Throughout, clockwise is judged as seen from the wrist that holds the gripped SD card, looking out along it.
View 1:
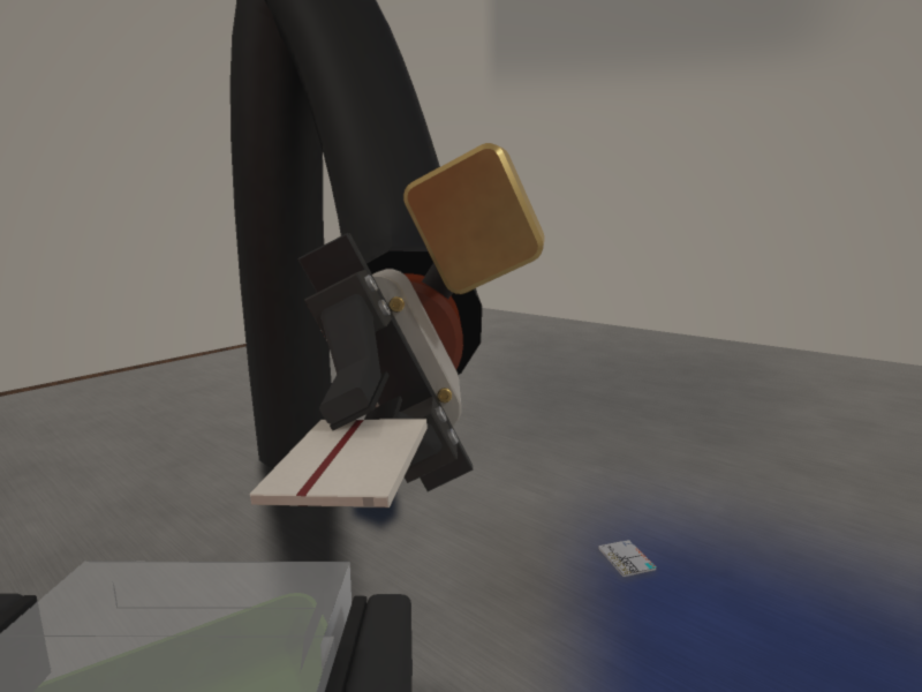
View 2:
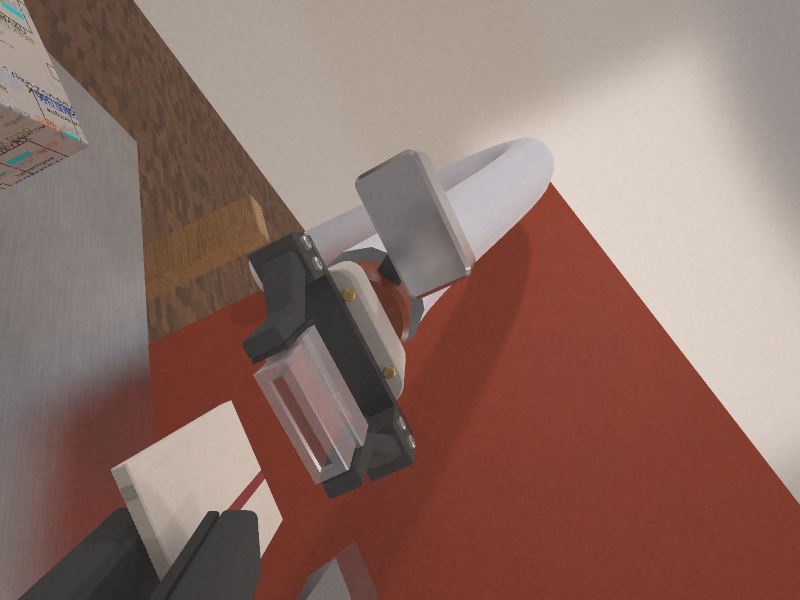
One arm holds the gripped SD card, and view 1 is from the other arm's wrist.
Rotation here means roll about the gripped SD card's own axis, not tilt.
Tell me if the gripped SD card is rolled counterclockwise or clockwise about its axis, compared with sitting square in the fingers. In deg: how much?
Counterclockwise, 23 degrees
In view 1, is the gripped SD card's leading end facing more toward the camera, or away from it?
Toward
